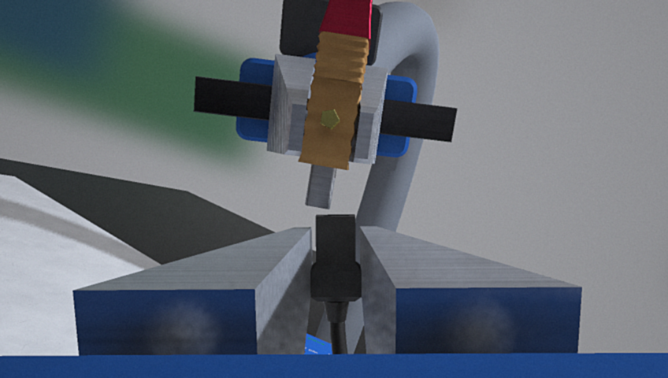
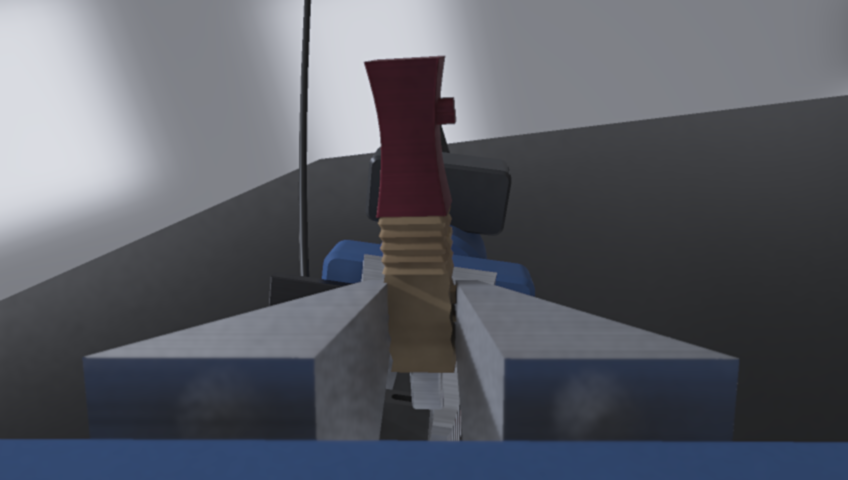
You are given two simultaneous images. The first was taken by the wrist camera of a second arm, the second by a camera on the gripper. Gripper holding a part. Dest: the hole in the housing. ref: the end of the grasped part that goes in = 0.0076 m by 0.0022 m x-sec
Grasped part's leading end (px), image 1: [317, 207]
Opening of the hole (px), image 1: [335, 215]
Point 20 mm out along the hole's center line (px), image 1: [334, 144]
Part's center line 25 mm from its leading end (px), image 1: [331, 122]
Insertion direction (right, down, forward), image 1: [0.01, 1.00, 0.06]
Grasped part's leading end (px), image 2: [428, 406]
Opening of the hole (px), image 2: [407, 398]
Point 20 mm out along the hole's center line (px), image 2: [416, 326]
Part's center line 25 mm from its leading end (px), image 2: [422, 310]
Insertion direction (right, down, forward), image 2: [-0.12, 0.94, 0.33]
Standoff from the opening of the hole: 2 mm
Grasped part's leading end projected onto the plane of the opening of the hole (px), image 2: [427, 413]
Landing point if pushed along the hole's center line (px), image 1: [317, 213]
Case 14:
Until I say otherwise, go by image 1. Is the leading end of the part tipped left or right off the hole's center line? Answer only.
Left
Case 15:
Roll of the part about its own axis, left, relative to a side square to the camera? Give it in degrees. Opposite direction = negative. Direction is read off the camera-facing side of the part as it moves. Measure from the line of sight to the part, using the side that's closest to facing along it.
5
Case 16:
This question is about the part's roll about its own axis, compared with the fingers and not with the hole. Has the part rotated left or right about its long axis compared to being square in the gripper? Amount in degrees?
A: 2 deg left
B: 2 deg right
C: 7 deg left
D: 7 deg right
C
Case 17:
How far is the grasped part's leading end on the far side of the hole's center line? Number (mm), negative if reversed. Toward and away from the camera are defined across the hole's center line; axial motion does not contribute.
5
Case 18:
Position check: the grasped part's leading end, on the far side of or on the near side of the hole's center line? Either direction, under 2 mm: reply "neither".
Far side
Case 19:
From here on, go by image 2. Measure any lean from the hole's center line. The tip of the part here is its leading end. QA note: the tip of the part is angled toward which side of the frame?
Right
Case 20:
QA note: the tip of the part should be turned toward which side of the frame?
Left
